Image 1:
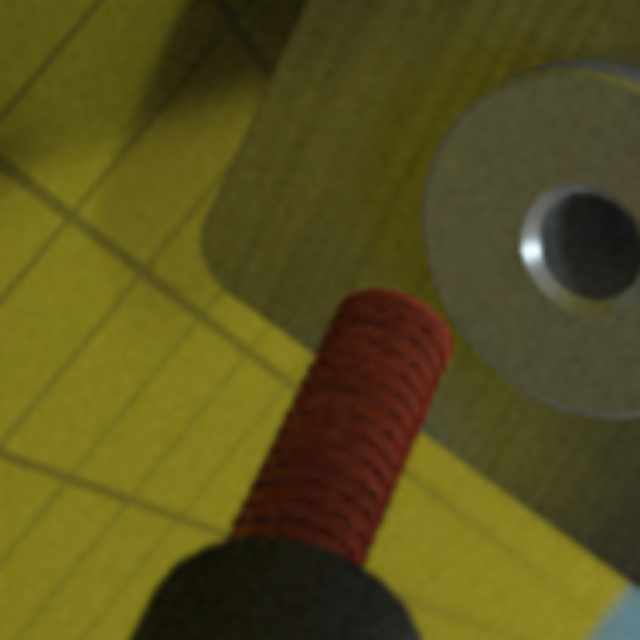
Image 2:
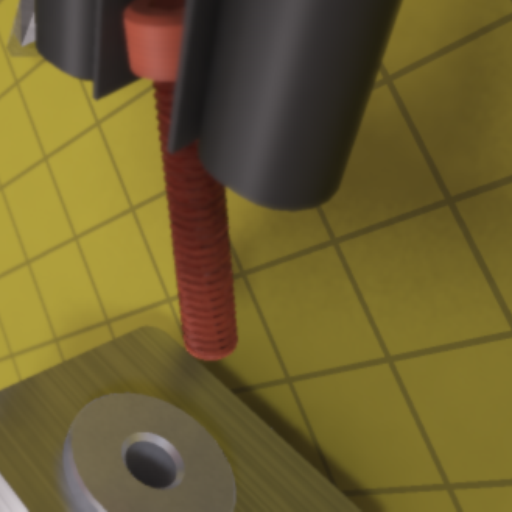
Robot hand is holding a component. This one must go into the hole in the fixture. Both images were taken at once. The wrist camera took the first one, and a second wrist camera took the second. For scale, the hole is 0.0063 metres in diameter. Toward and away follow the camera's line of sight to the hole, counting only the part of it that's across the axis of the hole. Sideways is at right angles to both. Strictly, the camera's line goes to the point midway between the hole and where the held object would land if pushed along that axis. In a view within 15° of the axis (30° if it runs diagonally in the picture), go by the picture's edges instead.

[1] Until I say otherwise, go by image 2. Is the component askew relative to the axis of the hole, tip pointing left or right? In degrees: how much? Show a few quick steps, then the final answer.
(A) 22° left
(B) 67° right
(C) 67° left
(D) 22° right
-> Tip at (210, 341)
30 mm back along its center line: (186, 93)
If it were straight, that would be at (324, 99)
The difference has a component of 124.6 px left
At about 11.18 px/mm, that's 124.6 / 11.18 = 11.1 mm
Its back end leans asin(11.1 / 30) = 22° that way, so its tip points right
=> D
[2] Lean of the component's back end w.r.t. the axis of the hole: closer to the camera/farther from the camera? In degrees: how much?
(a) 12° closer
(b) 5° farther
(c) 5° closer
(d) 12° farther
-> a
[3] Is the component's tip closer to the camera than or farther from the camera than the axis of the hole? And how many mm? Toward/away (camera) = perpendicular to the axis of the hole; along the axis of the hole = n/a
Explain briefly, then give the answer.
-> Image 2: tip at (210, 341), hole at (152, 459)
Image 1: tip at (395, 329), hole at (585, 250)
Let g be the gap along the axis, d the offset away from image 2's camera, and s the offset to the right in image 2
s ≈ 0.2 mm
In image 2 it looks 13.6 mm out along the axis: 0.7 g + 0.71 d = 13.6
In image 1 it looks -2.0 mm across the axis (down is positive): -0.71 d - 0.7 s = -2.0
Solving: g = 16.8 mm, d = 2.6 mm
=> 2.6 mm farther
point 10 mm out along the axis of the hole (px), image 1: (505, 305)
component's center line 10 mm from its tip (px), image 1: (329, 478)
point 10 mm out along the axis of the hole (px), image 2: (181, 399)
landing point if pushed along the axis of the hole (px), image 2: (161, 446)
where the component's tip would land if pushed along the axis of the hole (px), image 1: (543, 235)
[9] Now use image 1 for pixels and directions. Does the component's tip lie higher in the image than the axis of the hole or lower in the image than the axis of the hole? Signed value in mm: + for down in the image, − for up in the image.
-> -2.0
